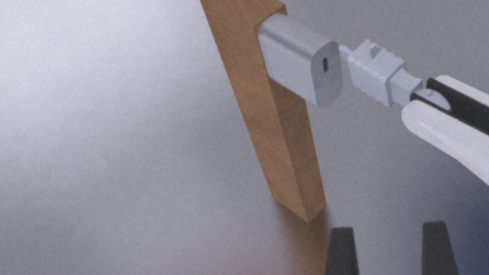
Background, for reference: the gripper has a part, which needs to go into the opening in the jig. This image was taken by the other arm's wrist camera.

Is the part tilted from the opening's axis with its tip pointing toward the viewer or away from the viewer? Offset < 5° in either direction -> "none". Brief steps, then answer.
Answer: Tip at [342, 51]
30 mm back along its center line: [390, 80]
If it were straight, that would be at [392, 78]
The difference has a component of 1.2 px toward the viewer
At about 1.14 px/mm, that's 1.2 / 1.14 = 1.1 mm
Its back end leans asin(1.1 / 30) = 2° that way, so its tip points away from the viewer
=> none

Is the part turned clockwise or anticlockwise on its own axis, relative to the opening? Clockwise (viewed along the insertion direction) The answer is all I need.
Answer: Anticlockwise

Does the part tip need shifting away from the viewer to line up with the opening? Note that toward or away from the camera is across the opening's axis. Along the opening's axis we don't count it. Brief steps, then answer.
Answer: Tip at [342, 51], opening at [325, 65]
Gap along the axis ≈ 2.9 mm
Pushed straight in, it lands at [337, 49]
Its miss has a component of 3.8 px away from the viewer
Scale that way ≈ 1.33 px/mm
Offset = 3.8 / 1.33 = 2.9 mm
=> No

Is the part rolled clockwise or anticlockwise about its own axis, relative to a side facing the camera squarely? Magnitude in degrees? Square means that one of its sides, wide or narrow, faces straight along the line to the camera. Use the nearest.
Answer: Clockwise, 32°

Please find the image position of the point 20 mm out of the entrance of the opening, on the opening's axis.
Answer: [358, 83]

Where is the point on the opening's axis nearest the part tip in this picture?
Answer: [330, 68]
